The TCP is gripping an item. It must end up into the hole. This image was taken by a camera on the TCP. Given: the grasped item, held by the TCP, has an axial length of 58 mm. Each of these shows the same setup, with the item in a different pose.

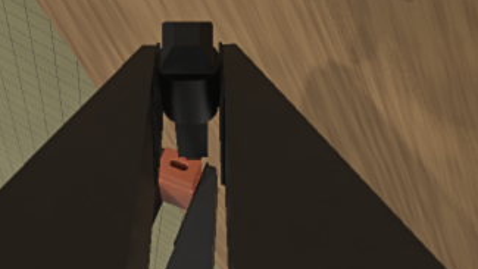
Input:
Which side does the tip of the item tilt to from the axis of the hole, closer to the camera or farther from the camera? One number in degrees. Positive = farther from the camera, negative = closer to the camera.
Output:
0.0
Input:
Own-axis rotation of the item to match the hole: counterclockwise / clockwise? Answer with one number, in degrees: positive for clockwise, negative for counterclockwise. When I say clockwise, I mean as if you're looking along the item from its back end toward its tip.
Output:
22.0
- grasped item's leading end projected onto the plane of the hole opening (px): (194, 164)

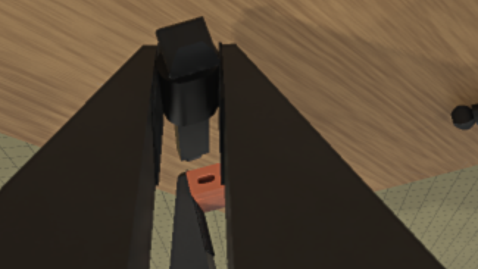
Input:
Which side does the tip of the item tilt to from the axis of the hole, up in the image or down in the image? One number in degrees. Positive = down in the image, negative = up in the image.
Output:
5.9
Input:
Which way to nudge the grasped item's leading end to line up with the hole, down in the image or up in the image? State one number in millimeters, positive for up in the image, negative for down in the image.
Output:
0
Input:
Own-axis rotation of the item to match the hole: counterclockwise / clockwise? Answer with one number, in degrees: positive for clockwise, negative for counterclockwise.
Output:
4.9
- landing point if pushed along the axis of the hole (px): (205, 179)

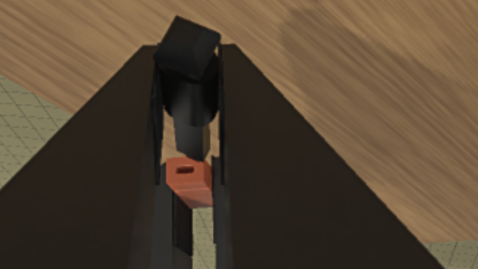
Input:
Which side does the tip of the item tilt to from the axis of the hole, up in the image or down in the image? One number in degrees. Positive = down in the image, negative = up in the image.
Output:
2.3
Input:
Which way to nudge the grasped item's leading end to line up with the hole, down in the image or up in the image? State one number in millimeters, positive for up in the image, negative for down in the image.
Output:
-1
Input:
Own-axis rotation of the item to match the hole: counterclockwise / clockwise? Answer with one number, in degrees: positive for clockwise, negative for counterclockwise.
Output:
-26.0
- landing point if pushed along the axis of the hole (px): (199, 165)

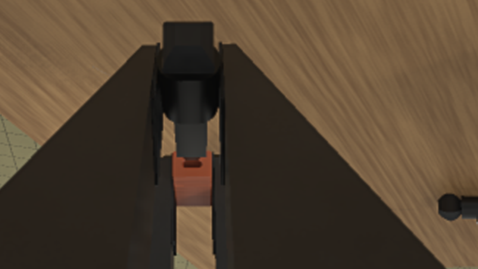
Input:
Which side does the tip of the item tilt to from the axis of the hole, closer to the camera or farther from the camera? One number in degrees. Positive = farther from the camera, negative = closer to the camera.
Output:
0.0
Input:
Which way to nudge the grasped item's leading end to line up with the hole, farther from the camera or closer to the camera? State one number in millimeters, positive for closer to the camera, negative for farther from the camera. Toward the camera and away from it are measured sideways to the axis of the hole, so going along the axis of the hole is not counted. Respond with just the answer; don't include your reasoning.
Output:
0
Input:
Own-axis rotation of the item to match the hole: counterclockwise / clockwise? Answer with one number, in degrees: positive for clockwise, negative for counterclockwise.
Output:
0.0
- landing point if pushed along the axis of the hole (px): (192, 164)

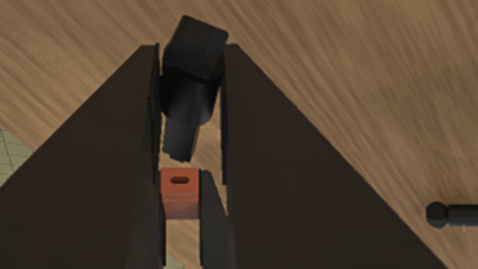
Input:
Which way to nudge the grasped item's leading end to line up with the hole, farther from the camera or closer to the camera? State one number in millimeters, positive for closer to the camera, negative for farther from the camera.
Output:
0
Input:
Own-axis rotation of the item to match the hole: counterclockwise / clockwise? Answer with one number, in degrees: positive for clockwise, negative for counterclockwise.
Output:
-22.6
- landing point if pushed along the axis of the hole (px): (179, 179)

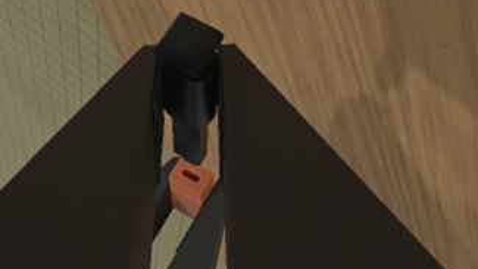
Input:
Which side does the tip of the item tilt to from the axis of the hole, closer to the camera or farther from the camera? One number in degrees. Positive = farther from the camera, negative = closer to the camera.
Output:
-0.9
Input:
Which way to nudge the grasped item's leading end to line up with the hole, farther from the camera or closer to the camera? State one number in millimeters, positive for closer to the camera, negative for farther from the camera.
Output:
0
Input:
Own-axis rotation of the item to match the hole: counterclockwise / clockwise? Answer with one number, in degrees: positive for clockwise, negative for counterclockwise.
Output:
-0.1
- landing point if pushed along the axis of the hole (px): (191, 175)
